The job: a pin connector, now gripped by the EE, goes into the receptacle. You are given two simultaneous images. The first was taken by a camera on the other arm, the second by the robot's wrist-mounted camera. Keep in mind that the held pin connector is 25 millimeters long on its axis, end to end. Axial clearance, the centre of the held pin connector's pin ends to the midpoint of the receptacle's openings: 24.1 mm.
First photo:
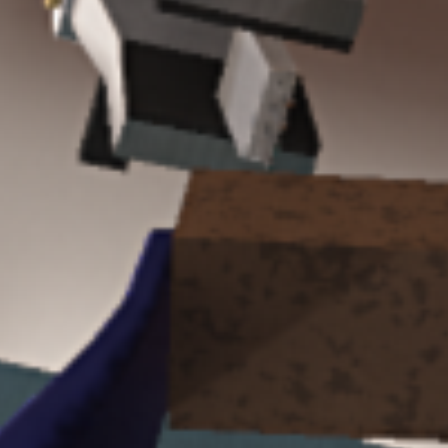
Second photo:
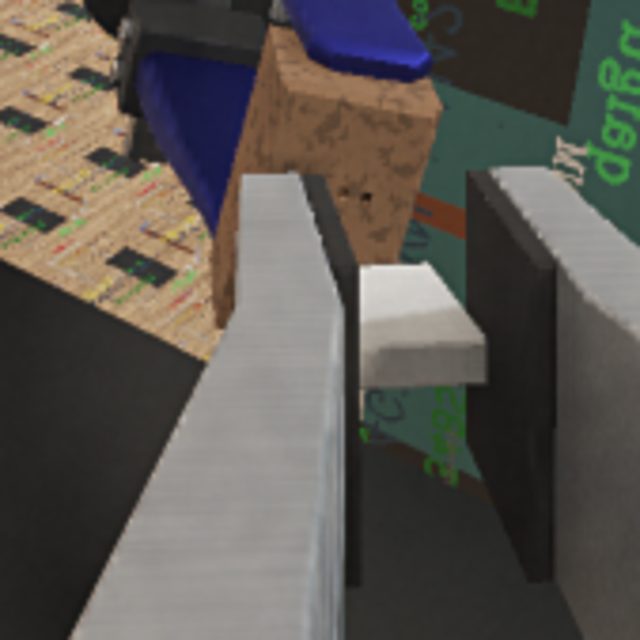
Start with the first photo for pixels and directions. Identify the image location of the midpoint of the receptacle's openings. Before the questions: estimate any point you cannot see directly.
[314, 256]
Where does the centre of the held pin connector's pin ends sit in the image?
[279, 136]
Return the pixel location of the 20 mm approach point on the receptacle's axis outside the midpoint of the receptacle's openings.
[323, 173]
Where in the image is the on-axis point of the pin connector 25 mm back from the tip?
[243, 56]
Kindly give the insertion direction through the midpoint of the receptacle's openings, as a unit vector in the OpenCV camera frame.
[0.00, 0.25, -0.97]
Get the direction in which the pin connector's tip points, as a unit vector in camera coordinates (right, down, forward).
[0.24, 0.27, -0.93]
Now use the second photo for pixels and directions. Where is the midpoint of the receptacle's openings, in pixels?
[333, 191]
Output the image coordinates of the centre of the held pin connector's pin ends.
[354, 264]
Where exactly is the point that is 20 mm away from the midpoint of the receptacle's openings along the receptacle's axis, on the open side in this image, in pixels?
[358, 289]
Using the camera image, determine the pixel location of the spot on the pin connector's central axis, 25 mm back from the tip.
[415, 364]
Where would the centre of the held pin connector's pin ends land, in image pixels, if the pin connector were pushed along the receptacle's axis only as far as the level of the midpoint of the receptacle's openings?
[324, 147]
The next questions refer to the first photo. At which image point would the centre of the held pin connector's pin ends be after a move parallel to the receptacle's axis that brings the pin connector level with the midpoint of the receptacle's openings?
[263, 231]
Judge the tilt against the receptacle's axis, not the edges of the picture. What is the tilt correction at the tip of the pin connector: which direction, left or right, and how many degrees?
Left, 13.9°
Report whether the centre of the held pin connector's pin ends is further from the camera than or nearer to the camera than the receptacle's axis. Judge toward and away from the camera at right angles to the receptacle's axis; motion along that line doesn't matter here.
nearer
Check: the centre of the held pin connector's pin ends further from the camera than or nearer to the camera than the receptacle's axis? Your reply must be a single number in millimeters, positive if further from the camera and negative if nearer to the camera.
-1.8
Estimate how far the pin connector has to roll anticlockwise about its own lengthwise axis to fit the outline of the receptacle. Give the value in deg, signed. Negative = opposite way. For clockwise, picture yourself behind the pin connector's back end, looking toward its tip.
-13.0
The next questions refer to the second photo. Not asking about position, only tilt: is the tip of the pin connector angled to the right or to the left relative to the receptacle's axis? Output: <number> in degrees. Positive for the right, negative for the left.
-5.9
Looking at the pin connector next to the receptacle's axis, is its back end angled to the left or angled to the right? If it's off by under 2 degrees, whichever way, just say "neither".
right
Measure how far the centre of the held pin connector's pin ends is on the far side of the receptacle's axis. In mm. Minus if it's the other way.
-5.5
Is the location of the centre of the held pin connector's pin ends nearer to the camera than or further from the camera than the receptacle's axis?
nearer
